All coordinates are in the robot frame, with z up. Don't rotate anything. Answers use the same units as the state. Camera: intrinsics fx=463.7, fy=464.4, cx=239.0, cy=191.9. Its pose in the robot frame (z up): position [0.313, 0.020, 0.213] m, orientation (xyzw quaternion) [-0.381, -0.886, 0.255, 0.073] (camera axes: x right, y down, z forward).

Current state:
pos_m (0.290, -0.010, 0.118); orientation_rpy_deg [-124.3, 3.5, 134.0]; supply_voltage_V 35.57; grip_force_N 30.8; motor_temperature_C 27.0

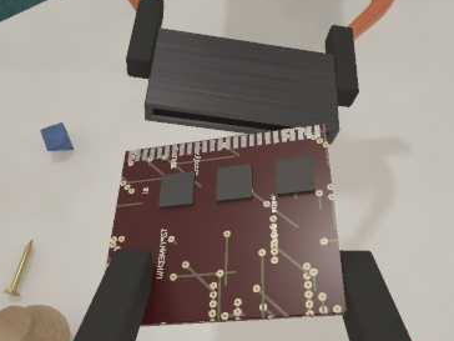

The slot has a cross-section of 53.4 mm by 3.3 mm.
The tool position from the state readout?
(0.290, -0.010, 0.118)
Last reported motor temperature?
27.0 C
